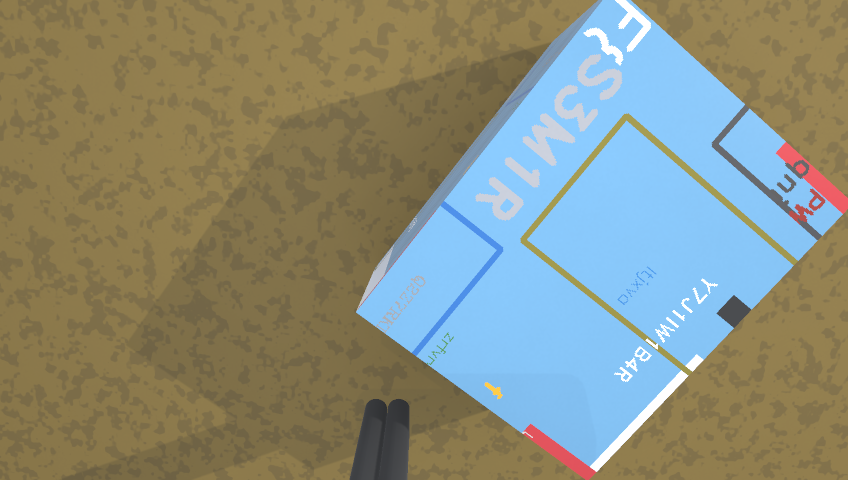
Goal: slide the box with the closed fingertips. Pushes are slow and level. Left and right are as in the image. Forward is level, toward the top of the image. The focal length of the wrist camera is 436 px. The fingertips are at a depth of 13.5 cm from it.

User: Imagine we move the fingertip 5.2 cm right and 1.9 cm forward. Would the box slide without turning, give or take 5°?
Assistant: No.
